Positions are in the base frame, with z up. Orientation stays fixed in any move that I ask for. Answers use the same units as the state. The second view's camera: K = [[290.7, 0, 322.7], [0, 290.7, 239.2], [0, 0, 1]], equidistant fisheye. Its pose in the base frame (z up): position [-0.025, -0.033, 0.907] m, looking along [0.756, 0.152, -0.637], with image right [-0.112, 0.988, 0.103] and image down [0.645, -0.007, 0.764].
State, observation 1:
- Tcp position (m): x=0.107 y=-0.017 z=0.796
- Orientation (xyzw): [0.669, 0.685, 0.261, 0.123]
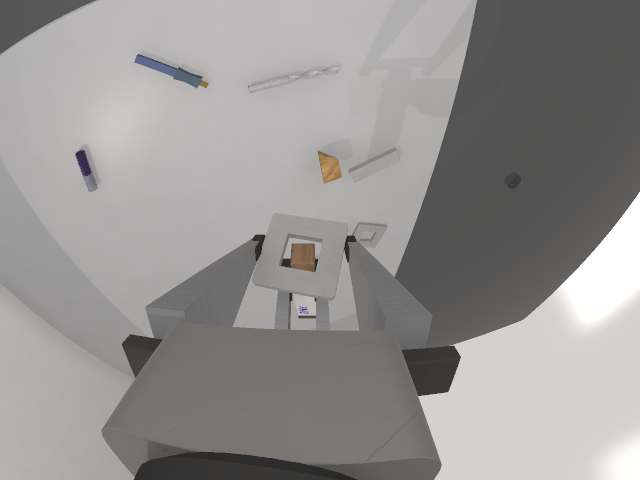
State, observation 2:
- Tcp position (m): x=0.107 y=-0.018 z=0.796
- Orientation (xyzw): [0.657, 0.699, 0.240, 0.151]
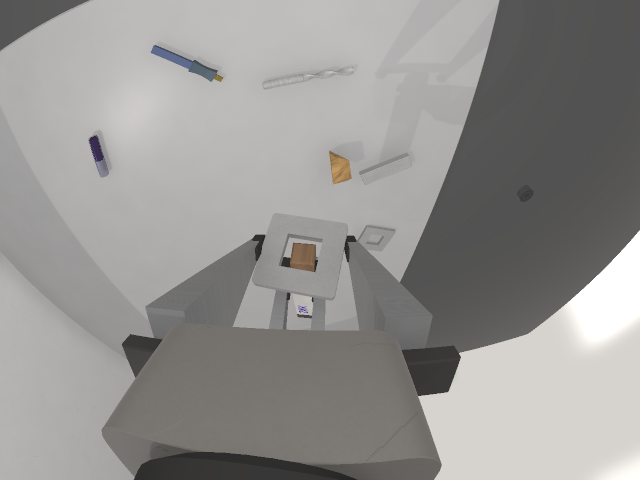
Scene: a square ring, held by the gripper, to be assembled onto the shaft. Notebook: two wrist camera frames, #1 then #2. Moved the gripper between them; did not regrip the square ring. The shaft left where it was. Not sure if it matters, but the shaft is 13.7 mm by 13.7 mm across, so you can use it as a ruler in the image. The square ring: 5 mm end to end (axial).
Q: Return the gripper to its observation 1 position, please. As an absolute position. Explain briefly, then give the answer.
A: Now at x=0.107 y=-0.018 z=0.796
Move by x=0.000 y=0.001 z=0.000
x: 0.107 + 0.000 = 0.107
y: -0.018 + 0.001 = -0.017
z: 0.796 + 0.000 = 0.796
=> x=0.107 y=-0.017 z=0.796
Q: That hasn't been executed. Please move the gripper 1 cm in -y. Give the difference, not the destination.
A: x=0.000 y=-0.010 z=0.000
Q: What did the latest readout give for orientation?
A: [0.657, 0.699, 0.240, 0.151]
